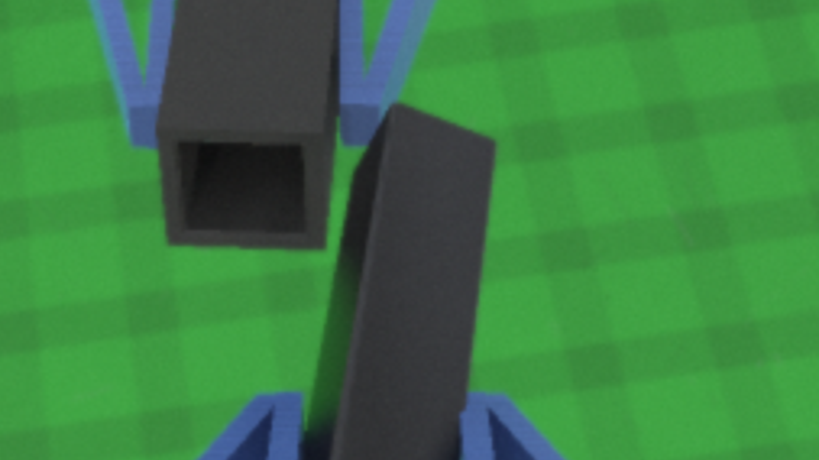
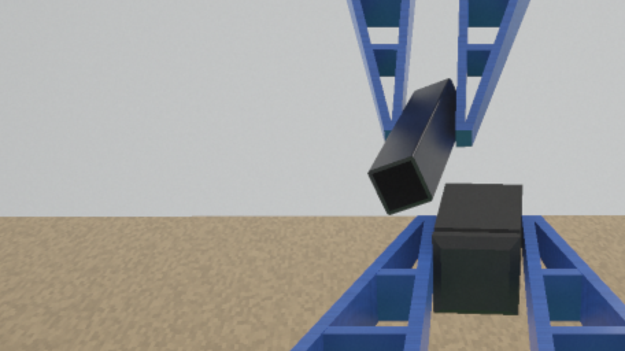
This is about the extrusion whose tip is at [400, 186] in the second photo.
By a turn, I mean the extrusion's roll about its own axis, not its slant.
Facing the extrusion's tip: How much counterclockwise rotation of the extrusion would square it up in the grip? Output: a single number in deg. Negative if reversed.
-23
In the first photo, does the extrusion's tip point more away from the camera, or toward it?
away
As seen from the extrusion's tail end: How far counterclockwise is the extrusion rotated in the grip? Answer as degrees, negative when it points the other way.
-23
